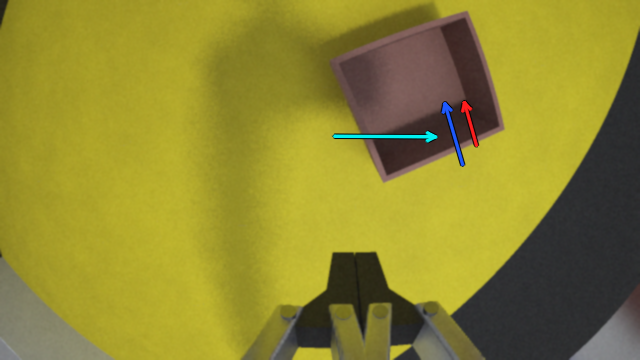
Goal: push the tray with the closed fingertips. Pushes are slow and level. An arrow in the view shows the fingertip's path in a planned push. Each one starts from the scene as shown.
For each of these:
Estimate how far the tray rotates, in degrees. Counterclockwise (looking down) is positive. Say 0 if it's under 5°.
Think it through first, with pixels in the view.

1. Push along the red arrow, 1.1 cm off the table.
Center of mass: [415, 92]
Path: [476, 145] to [464, 102]
Looking along the push, its line passes 4.1 cm right of the center of mass.
Pushing on the right turns it counterclockwise.
Answer: 15

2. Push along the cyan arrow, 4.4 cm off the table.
Center of mass: [415, 92]
Path: [334, 136] to [435, 136]
Looking along the push, its line passes 3.0 cm right of the center of mass.
Pushing on the right turns it counterclockwise.
Answer: 33
